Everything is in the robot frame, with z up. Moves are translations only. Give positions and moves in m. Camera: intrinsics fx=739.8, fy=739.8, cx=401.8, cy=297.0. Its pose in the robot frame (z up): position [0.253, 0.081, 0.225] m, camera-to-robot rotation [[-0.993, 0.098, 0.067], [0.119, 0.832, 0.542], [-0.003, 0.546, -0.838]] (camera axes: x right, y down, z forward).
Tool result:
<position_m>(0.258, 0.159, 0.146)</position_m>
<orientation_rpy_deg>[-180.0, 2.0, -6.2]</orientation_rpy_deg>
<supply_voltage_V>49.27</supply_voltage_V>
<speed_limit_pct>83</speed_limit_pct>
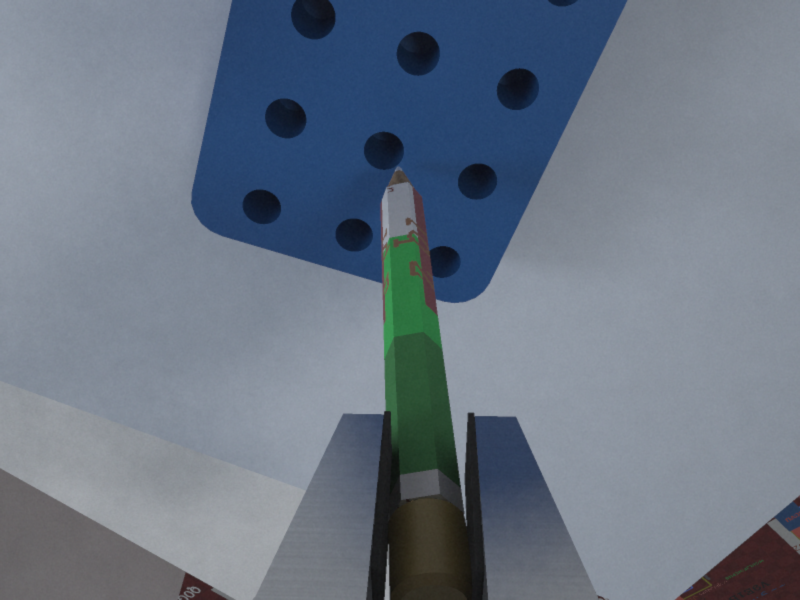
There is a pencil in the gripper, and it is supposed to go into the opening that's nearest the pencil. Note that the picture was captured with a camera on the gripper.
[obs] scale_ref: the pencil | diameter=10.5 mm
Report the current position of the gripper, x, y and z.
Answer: (0.258, 0.159, 0.146)
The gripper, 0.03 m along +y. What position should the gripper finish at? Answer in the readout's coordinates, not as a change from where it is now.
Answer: (0.258, 0.189, 0.146)
